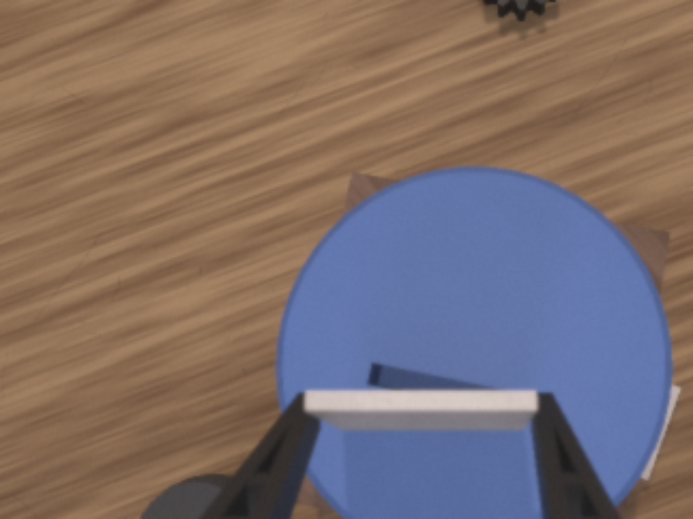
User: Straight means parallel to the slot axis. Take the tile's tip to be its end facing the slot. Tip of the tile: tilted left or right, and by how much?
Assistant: Left by 2°
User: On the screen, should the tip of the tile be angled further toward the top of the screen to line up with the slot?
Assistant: Yes
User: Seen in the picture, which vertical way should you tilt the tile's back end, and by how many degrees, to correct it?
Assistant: Down, 8°
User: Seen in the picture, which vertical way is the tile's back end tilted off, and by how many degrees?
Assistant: Up, 8°
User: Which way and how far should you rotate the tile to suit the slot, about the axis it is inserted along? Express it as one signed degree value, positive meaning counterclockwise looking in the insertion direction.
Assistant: -12°
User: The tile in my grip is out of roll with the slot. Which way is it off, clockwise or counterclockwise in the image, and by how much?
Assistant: Counterclockwise, by 12°.
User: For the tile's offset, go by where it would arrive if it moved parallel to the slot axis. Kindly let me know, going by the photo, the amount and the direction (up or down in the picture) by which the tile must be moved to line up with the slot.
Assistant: Up, 6.1 mm
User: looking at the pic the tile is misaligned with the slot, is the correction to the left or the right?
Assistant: to the right
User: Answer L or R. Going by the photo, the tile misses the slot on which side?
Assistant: L
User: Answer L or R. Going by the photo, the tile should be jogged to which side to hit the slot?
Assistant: R
